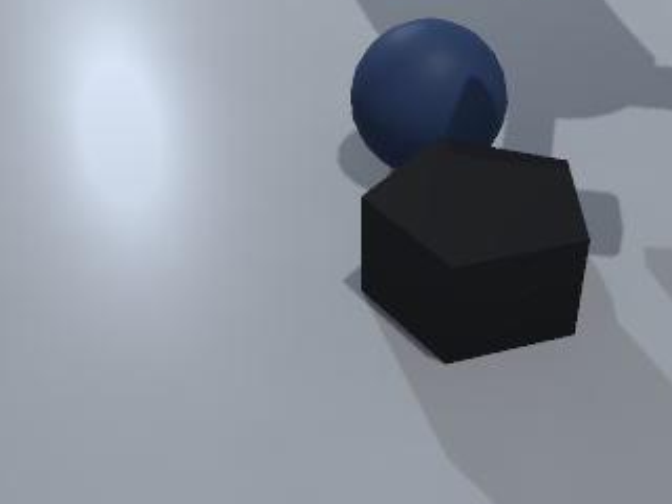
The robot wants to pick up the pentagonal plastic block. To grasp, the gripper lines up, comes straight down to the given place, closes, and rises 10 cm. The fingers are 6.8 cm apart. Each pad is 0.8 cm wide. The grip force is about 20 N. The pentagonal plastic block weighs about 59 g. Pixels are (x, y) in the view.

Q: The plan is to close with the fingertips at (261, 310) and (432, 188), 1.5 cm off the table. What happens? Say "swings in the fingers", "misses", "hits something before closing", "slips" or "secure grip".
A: hits something before closing
